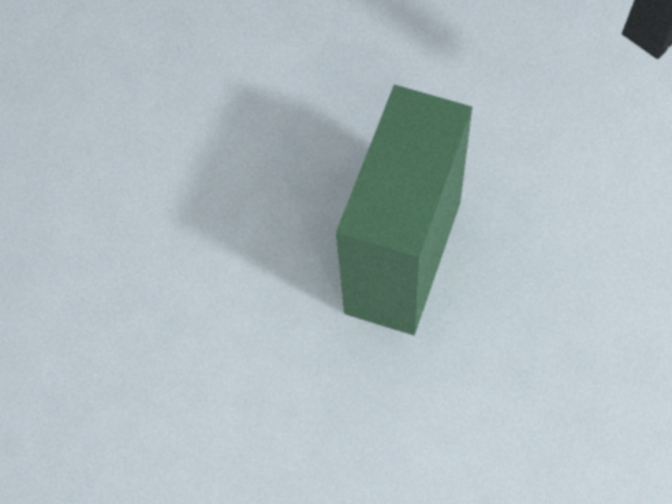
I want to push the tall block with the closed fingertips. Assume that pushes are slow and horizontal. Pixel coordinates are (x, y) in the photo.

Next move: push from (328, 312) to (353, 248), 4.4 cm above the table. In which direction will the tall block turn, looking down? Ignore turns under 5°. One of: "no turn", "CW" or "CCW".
CW
